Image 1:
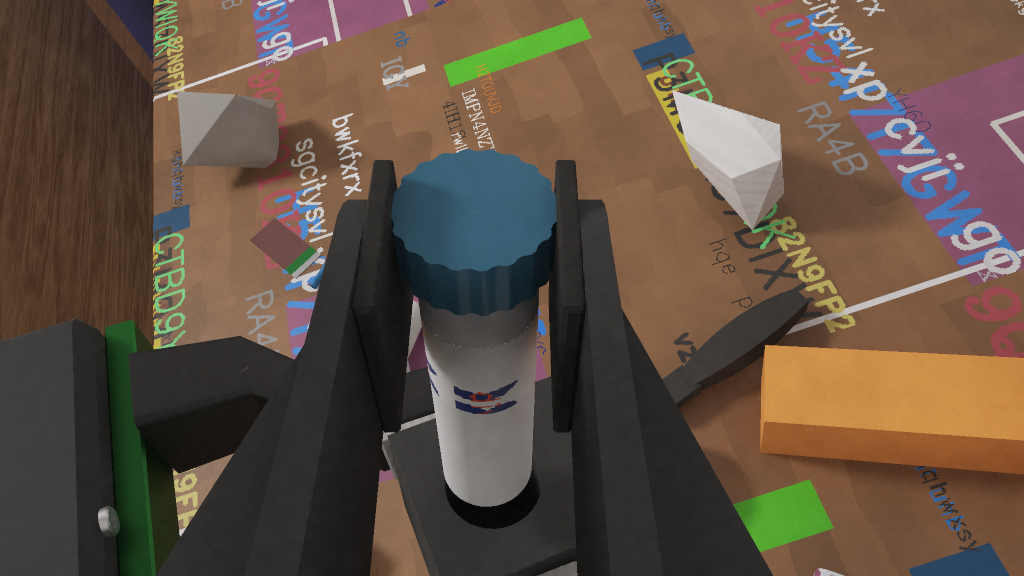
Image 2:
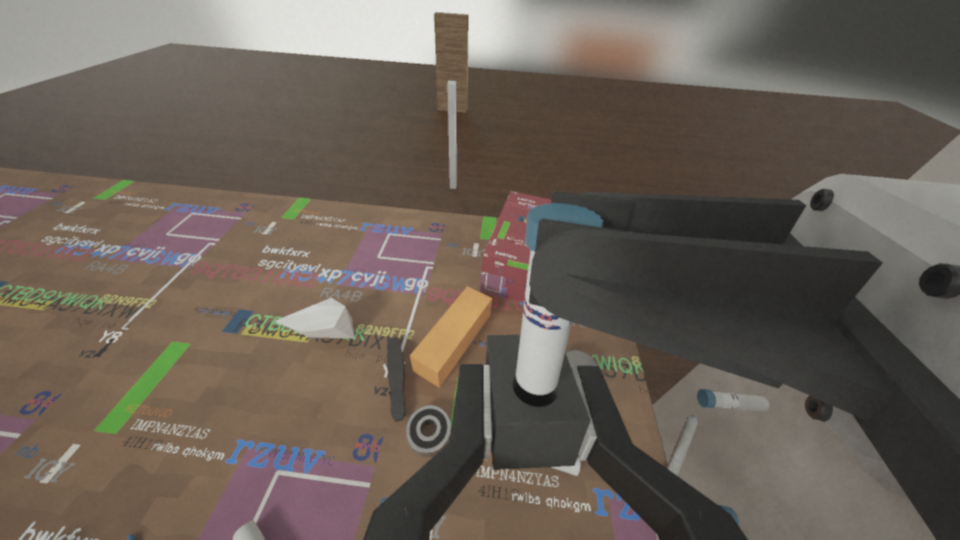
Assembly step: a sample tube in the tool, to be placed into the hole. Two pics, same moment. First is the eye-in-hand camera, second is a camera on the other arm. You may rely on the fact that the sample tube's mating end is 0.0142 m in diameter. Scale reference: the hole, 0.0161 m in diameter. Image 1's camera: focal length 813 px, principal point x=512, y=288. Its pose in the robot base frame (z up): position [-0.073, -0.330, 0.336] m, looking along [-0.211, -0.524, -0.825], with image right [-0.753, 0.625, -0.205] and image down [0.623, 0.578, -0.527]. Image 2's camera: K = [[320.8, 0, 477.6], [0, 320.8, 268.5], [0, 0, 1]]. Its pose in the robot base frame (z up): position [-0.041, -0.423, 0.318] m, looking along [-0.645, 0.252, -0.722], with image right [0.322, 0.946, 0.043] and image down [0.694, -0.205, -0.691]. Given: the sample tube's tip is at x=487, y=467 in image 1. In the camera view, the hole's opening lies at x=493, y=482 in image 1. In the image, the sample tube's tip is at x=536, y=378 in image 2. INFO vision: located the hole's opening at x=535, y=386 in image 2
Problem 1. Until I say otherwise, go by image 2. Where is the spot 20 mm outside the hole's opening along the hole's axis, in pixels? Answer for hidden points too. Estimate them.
x=542, y=346
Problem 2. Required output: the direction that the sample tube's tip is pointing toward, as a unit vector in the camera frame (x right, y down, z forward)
[-0.01, 0.84, 0.55]
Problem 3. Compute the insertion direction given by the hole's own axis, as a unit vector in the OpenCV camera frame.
[-0.01, 0.84, 0.55]
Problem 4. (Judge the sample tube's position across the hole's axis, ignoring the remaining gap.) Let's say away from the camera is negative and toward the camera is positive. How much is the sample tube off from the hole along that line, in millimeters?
+0.8 mm
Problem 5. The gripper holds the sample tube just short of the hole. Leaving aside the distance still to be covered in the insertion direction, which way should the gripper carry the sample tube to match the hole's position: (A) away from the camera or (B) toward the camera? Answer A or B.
A
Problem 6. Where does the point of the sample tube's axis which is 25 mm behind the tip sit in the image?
x=545, y=324
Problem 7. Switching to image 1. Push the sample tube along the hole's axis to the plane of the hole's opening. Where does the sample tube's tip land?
x=488, y=482
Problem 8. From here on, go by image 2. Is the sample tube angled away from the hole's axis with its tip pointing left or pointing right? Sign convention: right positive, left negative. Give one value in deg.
0
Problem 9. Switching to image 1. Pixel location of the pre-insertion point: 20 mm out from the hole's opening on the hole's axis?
x=490, y=422
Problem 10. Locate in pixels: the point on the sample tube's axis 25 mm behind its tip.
x=483, y=384
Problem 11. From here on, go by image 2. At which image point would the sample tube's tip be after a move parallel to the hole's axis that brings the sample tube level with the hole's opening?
x=534, y=388
